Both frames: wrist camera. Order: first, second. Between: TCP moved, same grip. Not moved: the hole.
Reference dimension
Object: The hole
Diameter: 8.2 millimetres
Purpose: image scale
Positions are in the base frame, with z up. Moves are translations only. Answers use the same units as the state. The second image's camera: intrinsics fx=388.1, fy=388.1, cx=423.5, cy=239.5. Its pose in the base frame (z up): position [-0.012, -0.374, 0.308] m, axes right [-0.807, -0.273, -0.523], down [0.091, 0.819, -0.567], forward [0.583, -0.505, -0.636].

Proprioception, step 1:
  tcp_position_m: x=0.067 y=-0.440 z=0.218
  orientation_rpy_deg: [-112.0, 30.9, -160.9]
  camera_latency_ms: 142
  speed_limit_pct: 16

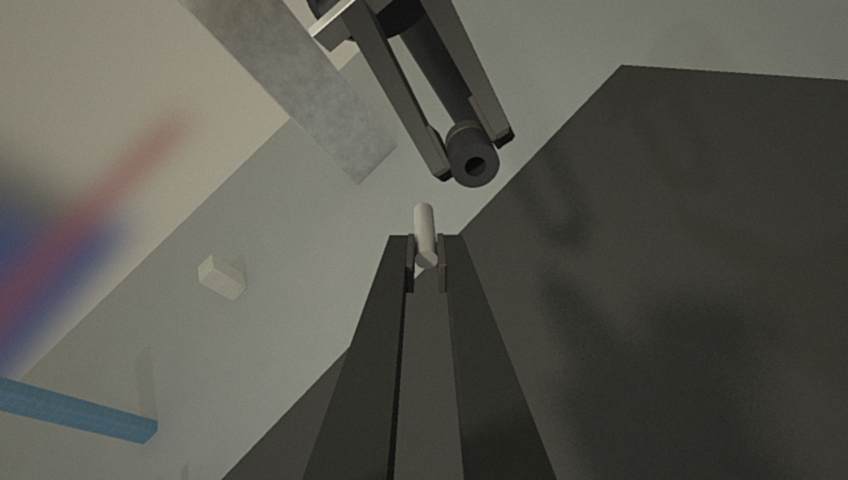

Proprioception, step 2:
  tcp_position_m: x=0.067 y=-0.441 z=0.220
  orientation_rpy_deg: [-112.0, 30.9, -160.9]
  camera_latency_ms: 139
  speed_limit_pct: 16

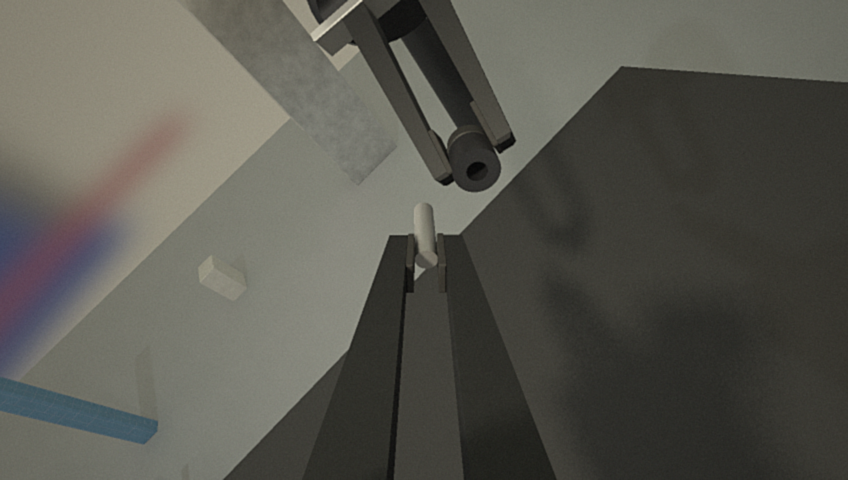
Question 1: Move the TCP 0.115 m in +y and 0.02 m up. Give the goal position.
x=0.067 y=-0.326 z=0.240
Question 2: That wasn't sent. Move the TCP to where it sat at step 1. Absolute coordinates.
x=0.067 y=-0.440 z=0.218
